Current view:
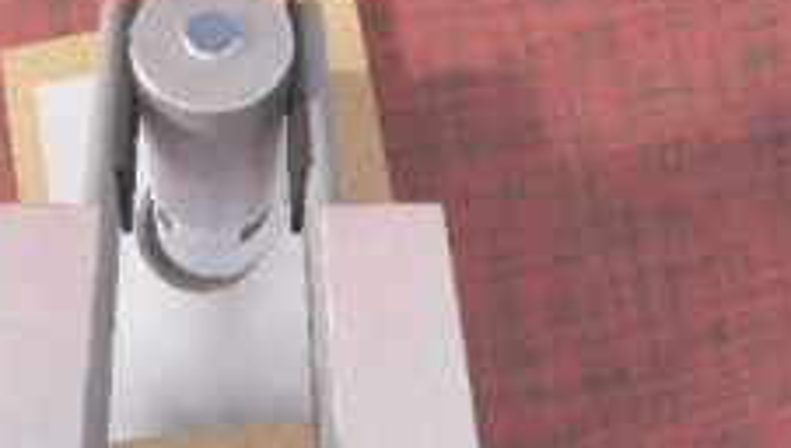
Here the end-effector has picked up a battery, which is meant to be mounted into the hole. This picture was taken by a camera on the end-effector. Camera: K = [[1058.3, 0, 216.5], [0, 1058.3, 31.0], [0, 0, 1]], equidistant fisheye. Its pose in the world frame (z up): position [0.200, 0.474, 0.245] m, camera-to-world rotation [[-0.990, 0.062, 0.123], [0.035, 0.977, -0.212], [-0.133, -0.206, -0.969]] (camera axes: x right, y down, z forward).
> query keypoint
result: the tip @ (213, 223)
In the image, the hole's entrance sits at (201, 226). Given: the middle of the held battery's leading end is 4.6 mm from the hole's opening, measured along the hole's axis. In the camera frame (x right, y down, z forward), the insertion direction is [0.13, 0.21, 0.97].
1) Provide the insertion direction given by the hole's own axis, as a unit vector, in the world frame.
[0.00, 0.00, -1.00]
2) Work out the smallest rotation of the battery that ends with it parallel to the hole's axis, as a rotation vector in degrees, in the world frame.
[-18, 8, 0]
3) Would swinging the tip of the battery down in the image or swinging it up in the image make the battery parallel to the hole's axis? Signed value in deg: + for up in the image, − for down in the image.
18
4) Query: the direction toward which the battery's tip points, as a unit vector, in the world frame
[0.14, 0.31, -0.94]
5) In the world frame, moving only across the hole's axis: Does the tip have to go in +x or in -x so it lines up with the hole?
+x
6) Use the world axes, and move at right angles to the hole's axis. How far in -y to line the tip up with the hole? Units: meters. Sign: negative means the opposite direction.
-0.0003
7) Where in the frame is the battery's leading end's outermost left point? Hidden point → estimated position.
(157, 221)
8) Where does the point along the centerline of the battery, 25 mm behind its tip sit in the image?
(213, 172)
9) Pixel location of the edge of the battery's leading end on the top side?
(213, 172)
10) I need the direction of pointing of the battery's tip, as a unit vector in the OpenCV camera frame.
[0.00, 0.50, 0.86]
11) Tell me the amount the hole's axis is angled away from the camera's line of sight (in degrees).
9
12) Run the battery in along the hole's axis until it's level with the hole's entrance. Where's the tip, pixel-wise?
(216, 224)
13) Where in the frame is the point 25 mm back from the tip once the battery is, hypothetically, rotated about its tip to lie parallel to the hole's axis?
(192, 219)
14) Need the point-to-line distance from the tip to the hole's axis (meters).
0.0030
